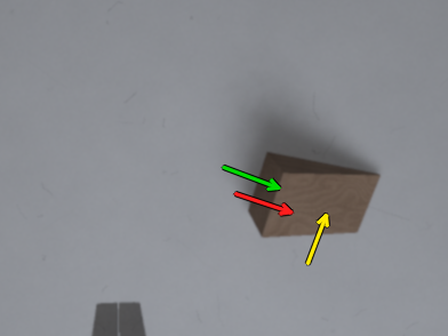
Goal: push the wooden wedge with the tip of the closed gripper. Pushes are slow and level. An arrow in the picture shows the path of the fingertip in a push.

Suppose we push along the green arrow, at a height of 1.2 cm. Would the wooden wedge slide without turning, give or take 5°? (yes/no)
yes
